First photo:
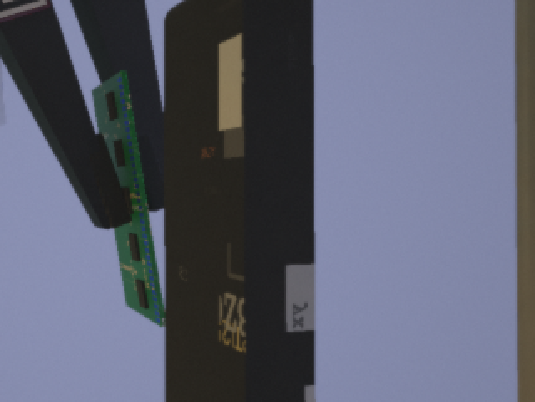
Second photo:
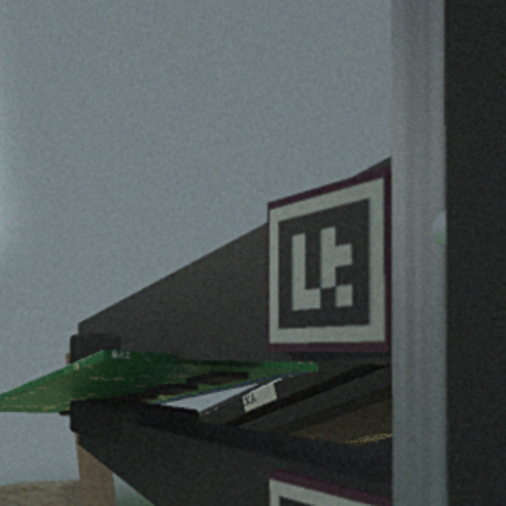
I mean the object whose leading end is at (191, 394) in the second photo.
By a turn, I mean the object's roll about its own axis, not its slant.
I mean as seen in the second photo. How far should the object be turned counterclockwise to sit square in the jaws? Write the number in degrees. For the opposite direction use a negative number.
-11

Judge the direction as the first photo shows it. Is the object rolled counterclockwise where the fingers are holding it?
No
